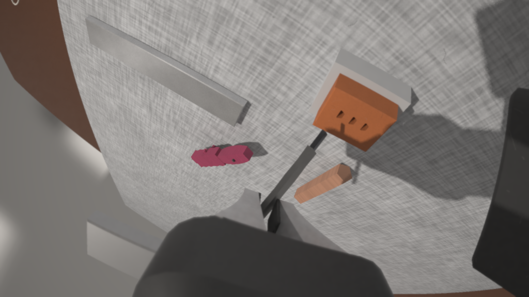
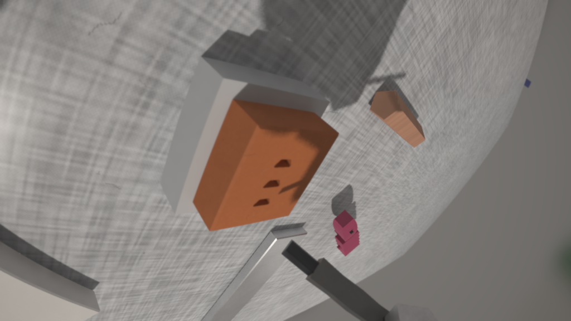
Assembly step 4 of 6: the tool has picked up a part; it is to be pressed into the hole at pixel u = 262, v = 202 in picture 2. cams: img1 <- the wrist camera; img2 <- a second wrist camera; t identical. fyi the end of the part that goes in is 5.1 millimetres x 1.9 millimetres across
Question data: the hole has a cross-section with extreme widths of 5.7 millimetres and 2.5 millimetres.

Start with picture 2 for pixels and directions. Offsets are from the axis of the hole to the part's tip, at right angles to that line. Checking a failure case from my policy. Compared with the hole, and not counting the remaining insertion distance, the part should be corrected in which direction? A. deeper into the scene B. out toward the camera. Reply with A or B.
B

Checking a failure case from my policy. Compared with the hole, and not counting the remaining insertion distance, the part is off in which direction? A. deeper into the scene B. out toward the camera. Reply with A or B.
A

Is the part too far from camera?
Yes

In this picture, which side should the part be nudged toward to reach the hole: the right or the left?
It should be nudged toward the right.

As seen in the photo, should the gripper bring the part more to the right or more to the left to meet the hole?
It should bring it more to the right.

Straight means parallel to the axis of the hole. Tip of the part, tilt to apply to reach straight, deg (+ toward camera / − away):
-31.5°

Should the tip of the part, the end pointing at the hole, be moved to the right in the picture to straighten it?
Yes

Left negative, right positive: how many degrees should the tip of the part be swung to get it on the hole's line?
10.5°
